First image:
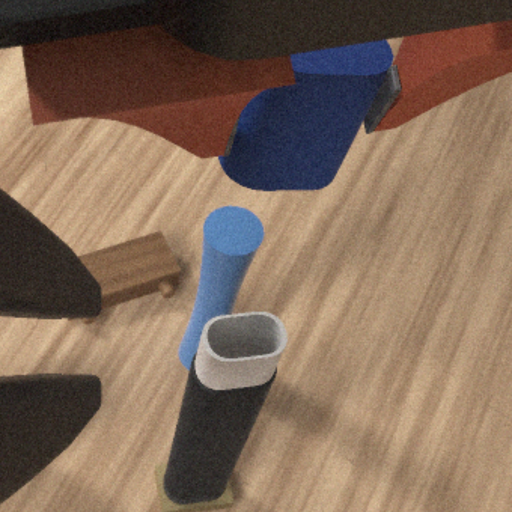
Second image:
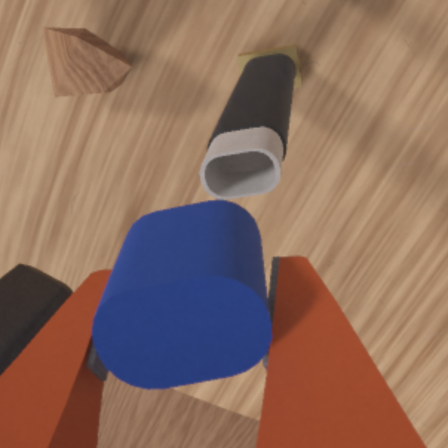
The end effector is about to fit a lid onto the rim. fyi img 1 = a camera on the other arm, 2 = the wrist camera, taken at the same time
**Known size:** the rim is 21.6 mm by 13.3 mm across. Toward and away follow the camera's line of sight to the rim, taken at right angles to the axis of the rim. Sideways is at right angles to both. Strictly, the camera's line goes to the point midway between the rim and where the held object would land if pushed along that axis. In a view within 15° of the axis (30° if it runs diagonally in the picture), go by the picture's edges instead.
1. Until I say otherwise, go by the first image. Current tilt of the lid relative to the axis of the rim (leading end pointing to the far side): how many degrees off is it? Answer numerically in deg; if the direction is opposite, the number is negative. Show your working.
If it were straight, the lid would be seen about 42° from end-on
It's seen about 50° from end-on
Its back end leans 50 - 42 = 8° to the far side, so its leading end points to the near side
=> -8
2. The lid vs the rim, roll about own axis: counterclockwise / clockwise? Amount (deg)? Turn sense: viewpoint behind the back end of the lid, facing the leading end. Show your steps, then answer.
Across its leading end, its midline runs from (218, 162) to (332, 162)
Matched to the rim, that would run from (219, 162) to (332, 162)
So it's rolled about 1° clockwise
=> clockwise, 1°
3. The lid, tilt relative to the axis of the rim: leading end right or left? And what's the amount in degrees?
left, 4°
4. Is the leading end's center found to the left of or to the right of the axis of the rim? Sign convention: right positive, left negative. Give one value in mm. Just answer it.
-4.9
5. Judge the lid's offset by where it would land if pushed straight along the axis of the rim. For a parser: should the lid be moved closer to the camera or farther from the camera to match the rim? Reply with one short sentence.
It should be moved closer to the camera.
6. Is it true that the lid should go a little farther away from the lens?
No
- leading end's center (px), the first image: (276, 162)
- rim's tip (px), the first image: (244, 336)
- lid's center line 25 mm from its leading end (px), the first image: (320, 57)
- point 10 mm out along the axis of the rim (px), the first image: (251, 316)
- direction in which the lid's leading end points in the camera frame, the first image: [-0.15, 0.55, 0.83]
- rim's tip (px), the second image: (239, 174)
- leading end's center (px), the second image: (192, 247)
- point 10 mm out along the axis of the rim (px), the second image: (235, 190)
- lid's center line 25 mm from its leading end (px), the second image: (182, 324)
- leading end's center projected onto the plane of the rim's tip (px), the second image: (230, 139)
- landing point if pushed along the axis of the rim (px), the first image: (235, 302)
